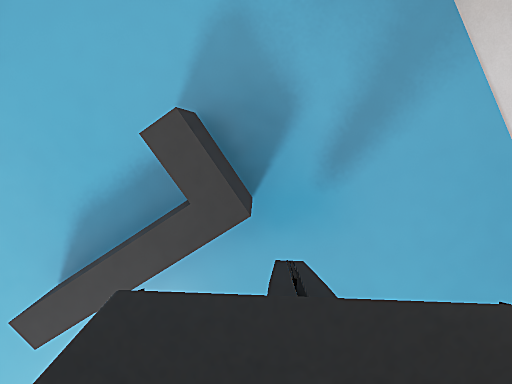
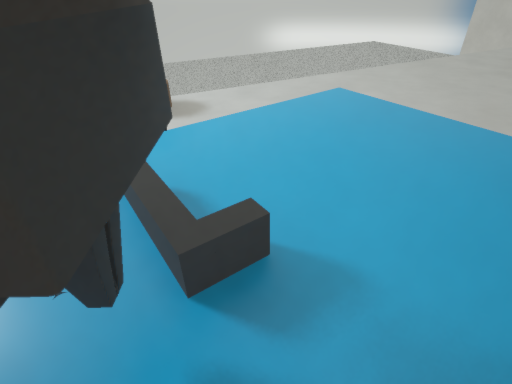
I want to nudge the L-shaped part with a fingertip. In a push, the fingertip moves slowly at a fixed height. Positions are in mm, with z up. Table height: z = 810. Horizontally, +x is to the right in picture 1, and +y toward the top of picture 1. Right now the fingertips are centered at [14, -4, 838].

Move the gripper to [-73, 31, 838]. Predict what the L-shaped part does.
It slides, and turns counterclockwise by about 40° (seen from above).

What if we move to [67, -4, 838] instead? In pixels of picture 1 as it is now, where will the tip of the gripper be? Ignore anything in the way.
[401, 270]
